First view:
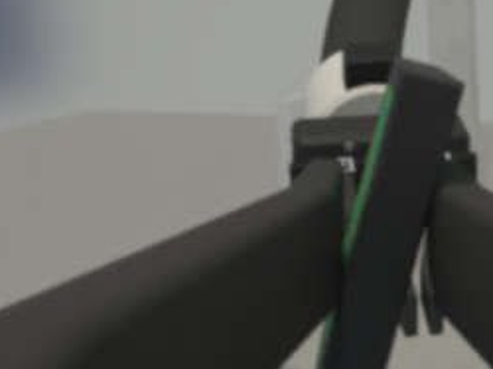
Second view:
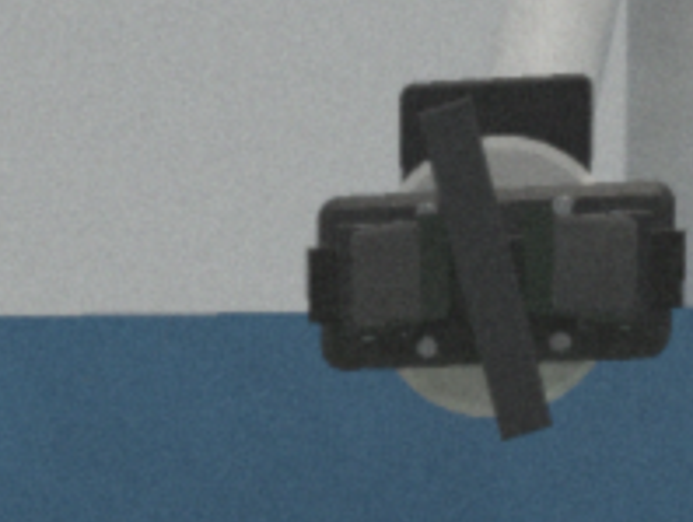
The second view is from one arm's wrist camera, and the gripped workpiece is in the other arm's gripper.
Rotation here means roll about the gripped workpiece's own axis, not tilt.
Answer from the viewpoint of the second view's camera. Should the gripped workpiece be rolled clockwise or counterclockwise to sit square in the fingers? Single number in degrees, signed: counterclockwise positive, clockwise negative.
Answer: -15.1
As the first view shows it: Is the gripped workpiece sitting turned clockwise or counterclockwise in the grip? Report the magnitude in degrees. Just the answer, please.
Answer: 15.1° clockwise
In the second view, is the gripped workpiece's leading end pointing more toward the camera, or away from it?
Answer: Toward
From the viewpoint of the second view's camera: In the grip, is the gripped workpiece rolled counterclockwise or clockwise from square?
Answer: Counterclockwise
